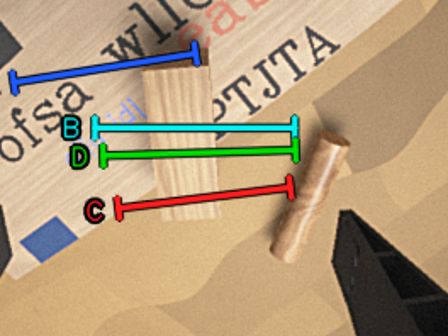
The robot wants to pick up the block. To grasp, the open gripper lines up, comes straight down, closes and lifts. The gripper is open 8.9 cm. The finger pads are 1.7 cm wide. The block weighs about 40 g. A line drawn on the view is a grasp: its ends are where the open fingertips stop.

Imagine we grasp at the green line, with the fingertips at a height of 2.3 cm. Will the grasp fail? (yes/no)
no
